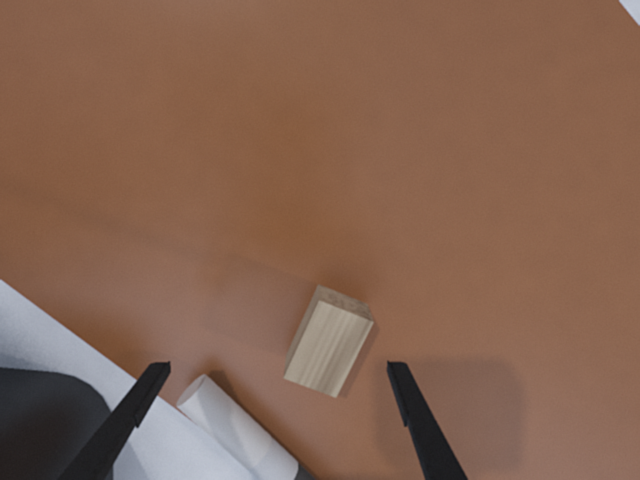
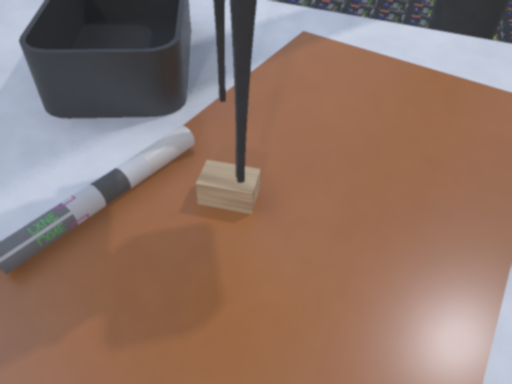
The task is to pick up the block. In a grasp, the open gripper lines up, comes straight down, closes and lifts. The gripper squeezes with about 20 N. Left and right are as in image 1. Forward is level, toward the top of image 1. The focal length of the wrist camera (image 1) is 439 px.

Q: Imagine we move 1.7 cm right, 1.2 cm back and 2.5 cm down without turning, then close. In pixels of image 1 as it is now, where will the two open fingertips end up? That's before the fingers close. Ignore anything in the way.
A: (236, 360) and (417, 360)

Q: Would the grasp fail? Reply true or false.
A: false

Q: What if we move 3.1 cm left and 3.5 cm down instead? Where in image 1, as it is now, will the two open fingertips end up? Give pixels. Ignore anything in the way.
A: (122, 323) and (299, 323)

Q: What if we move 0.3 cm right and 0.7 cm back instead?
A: (181, 384) and (394, 383)

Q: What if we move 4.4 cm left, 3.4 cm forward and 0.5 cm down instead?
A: (31, 267) and (255, 268)

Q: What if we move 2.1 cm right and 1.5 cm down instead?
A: (241, 344) and (436, 344)

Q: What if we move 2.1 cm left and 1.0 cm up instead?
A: (93, 384) and (326, 383)
